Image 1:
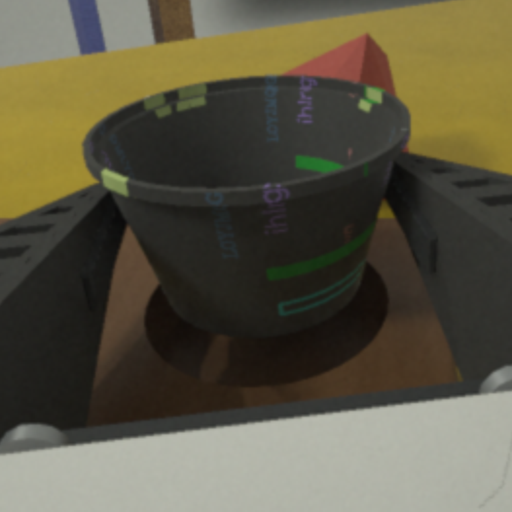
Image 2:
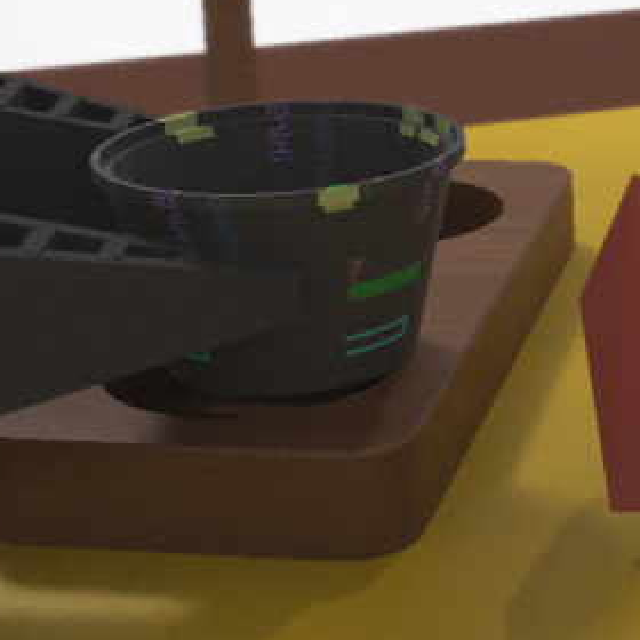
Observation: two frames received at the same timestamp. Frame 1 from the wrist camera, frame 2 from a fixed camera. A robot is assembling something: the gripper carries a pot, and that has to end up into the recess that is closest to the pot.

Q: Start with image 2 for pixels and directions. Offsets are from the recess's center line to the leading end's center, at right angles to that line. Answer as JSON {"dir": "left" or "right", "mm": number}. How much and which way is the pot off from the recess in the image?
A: {"dir": "right", "mm": 5.5}
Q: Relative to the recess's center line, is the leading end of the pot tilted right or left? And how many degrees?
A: 0°
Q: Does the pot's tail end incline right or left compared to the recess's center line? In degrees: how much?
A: 0°
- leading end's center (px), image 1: (264, 273)
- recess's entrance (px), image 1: (266, 297)
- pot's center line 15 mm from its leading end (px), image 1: (256, 201)
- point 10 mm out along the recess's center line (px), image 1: (261, 249)
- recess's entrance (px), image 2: (253, 359)
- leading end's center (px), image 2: (292, 348)
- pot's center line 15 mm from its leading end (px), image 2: (285, 245)
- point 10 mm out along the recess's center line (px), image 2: (248, 290)
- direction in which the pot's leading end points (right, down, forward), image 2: [0.03, 0.98, 0.17]
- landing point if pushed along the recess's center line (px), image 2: (292, 357)
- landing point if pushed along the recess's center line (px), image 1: (264, 279)
